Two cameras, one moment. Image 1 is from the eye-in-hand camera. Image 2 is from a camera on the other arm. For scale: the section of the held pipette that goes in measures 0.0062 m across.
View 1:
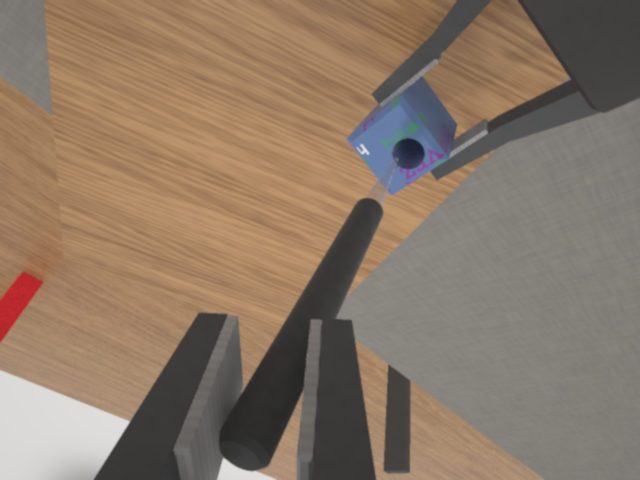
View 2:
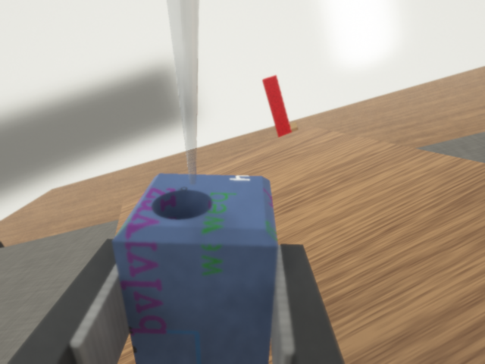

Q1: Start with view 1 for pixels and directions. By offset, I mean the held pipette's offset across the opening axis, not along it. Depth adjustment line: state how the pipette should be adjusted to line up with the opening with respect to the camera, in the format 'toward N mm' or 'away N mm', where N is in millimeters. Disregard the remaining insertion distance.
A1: toward 2.6 mm

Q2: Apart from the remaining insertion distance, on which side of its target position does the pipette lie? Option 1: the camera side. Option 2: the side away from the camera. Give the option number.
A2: 2

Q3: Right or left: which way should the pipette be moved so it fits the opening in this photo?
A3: right
